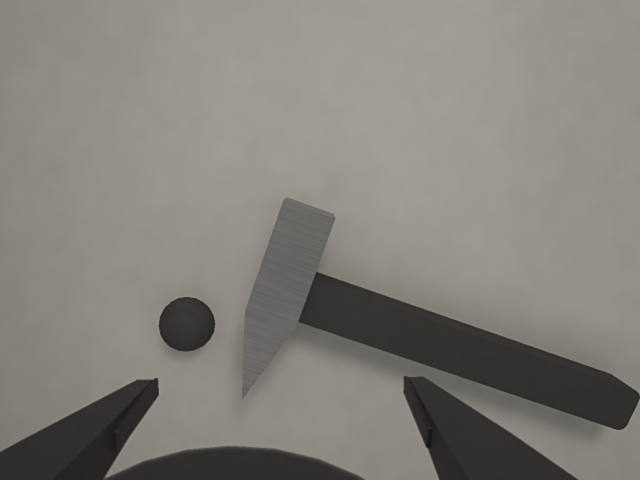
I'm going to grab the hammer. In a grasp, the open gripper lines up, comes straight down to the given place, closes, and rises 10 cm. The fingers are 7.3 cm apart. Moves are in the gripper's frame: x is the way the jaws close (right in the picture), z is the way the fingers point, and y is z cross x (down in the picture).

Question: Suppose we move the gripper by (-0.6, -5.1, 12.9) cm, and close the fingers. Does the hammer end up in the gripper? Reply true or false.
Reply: false
